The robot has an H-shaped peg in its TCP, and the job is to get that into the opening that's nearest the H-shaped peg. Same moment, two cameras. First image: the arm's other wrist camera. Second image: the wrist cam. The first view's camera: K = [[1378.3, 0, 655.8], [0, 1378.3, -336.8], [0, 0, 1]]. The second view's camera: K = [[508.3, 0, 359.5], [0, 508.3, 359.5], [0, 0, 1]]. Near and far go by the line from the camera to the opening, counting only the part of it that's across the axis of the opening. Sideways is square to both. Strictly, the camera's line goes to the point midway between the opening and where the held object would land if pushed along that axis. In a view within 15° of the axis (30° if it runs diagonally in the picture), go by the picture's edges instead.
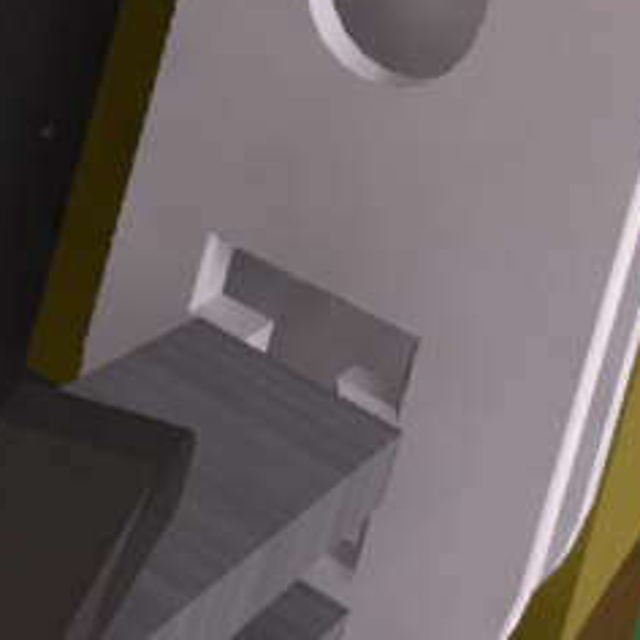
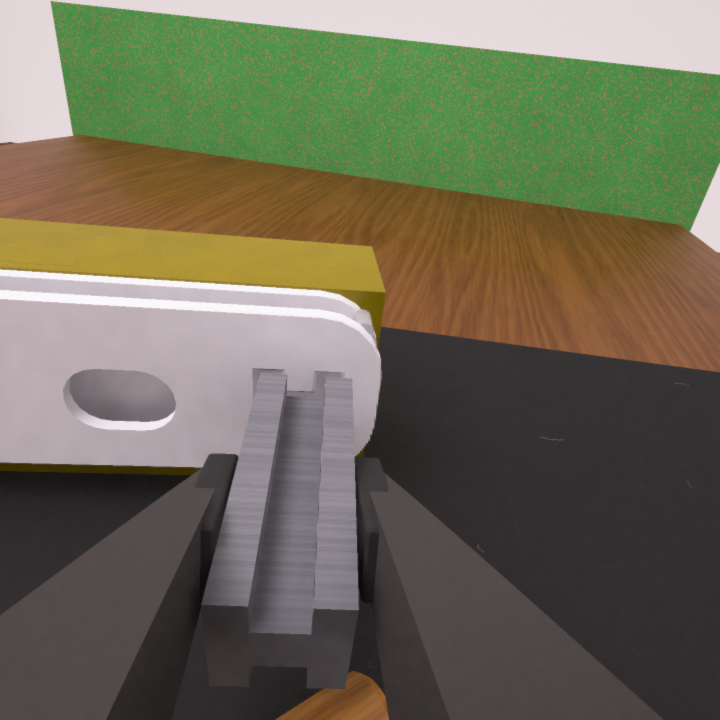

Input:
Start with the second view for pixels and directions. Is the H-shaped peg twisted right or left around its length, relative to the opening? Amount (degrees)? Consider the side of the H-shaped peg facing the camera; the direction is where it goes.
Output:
0°
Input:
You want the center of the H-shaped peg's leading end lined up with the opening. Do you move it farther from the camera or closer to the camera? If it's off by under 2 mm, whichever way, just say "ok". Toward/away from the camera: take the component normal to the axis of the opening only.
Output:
Farther
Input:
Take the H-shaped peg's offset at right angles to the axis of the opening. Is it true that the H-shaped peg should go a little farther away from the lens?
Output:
Yes
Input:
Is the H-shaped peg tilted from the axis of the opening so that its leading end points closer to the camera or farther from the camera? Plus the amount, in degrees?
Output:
1° closer
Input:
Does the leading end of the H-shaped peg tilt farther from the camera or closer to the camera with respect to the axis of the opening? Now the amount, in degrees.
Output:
1° closer
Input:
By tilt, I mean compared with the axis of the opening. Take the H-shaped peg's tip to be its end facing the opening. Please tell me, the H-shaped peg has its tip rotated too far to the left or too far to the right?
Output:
Too far to the right.
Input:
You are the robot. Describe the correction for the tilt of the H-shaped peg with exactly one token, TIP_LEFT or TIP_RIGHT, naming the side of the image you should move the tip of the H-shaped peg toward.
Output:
TIP_LEFT
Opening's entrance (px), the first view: (278, 403)
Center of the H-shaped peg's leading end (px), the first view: (261, 493)
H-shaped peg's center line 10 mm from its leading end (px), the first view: (183, 552)
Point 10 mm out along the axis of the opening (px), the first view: (209, 456)
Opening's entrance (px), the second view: (297, 407)
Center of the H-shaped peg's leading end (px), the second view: (304, 411)
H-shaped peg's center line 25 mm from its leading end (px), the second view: (296, 486)
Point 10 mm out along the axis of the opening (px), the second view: (296, 431)
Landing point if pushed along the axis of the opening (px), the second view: (305, 392)
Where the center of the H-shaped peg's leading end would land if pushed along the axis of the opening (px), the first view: (317, 446)
